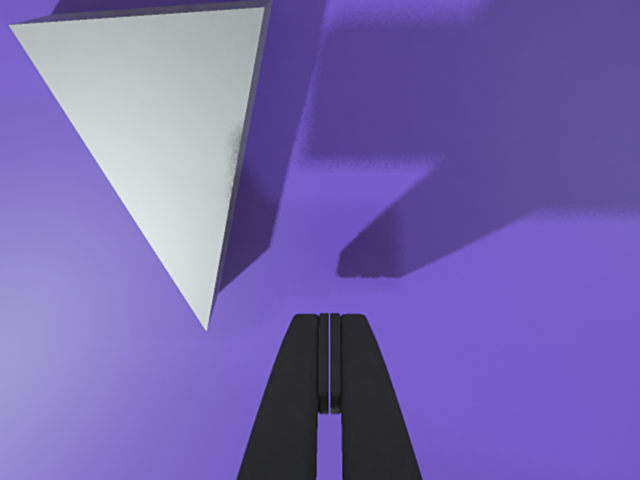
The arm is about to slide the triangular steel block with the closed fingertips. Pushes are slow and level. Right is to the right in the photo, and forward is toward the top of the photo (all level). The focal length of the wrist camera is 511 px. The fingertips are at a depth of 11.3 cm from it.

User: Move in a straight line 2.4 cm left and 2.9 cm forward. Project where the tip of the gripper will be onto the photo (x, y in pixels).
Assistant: (205, 205)

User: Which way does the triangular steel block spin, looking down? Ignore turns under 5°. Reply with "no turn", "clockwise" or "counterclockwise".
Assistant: clockwise
